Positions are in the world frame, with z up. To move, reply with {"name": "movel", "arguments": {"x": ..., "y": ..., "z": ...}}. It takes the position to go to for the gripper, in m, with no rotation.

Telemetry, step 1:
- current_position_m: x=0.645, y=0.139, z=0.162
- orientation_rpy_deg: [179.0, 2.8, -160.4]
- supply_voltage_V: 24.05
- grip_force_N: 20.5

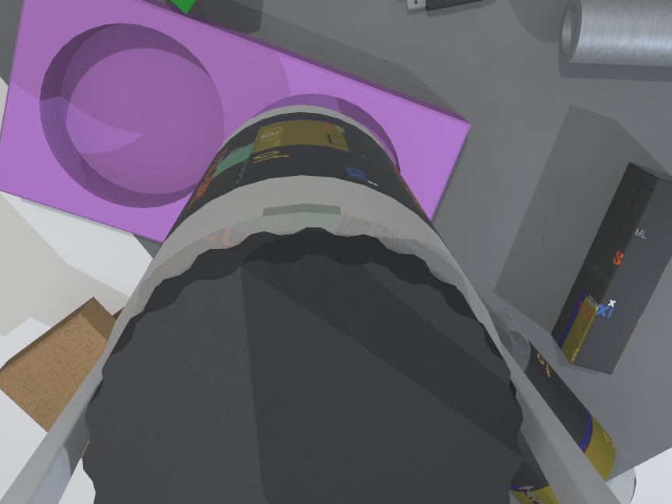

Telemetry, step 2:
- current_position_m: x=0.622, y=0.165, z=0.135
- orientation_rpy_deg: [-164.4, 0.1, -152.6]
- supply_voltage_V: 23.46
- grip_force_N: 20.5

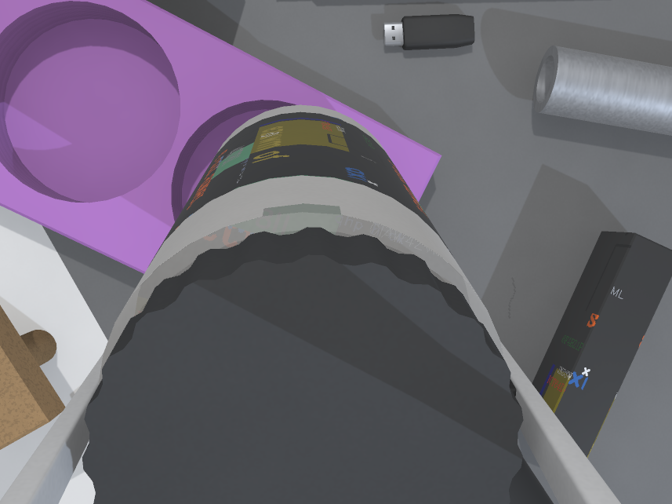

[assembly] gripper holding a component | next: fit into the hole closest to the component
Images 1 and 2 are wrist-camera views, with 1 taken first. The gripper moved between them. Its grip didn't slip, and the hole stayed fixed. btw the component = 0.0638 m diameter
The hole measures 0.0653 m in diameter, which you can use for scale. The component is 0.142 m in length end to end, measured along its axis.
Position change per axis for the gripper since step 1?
x=-0.023, y=0.026, z=-0.027
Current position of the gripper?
x=0.622, y=0.165, z=0.135
